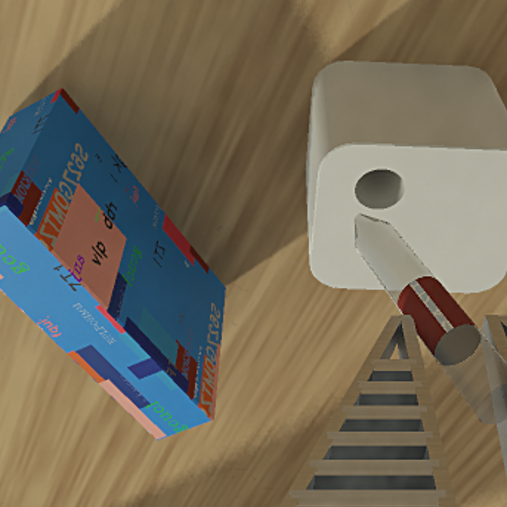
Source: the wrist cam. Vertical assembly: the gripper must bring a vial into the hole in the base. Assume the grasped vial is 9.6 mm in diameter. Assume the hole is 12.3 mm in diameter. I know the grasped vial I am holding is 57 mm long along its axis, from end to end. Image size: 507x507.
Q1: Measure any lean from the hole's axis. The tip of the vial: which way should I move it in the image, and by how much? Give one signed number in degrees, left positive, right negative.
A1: -20°
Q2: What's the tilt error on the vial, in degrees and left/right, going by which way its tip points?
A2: 20° left
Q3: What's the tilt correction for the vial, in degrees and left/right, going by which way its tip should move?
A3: 20° right
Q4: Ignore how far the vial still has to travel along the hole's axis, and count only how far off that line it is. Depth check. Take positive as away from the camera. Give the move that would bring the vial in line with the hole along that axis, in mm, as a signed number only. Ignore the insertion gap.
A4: +3.5
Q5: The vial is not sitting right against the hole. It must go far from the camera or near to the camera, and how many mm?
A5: Far from the camera, by 3.5 mm.
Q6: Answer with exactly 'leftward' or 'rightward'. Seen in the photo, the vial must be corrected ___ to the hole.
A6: rightward
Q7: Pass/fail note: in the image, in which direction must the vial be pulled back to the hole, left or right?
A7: Right
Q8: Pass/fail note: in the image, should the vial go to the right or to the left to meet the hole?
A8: To the right
